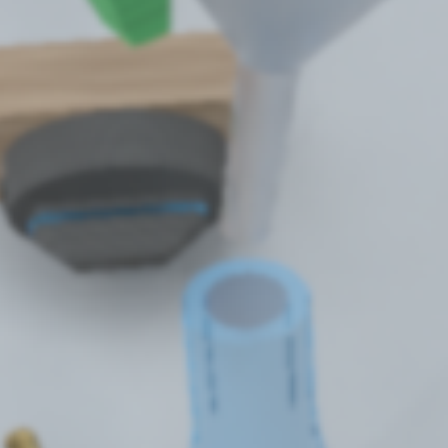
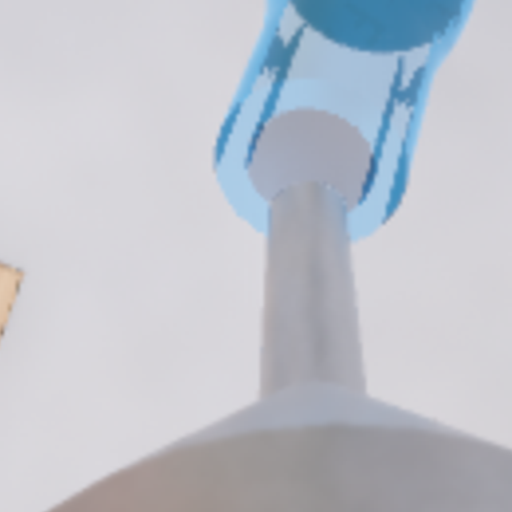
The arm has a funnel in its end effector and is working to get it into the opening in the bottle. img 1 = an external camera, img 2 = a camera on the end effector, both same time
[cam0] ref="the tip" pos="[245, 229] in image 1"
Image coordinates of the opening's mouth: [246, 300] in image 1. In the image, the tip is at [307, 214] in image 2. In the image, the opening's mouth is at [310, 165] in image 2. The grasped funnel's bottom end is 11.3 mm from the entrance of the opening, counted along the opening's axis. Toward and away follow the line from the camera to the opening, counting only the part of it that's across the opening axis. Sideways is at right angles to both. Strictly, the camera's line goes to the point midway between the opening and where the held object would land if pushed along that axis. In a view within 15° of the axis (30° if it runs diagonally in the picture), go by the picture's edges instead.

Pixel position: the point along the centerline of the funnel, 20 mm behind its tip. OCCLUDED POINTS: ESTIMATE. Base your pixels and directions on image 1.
[262, 113]
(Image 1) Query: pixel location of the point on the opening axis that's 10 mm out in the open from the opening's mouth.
[242, 247]
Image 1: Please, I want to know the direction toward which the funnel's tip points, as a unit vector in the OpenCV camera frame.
[-0.18, 0.80, 0.58]
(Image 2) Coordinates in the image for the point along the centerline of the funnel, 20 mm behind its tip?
[311, 352]
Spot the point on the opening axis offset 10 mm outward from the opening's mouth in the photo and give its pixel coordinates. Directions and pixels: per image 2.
[292, 222]
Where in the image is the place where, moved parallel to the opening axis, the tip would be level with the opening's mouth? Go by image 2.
[327, 150]
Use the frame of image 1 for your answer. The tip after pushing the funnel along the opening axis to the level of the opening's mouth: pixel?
[249, 289]
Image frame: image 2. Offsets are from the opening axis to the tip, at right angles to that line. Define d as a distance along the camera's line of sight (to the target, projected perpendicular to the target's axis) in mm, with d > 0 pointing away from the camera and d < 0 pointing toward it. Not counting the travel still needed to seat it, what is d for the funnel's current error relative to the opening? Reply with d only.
-2.2
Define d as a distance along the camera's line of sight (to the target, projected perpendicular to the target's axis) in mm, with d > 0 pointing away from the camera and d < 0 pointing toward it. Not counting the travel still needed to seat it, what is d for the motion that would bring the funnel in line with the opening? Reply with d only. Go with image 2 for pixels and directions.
2.2
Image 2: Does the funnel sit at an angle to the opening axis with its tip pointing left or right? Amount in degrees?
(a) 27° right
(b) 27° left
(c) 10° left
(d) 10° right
c
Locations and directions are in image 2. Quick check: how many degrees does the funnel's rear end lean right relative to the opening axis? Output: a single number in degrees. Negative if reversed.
+10
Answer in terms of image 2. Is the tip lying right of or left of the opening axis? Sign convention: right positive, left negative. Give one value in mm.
+1.1
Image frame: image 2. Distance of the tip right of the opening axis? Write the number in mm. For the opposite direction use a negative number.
+1.1
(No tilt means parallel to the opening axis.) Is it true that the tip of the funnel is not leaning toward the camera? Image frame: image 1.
No
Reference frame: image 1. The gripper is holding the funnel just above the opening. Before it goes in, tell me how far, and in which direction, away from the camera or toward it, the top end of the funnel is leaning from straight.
3 degrees, away from the camera
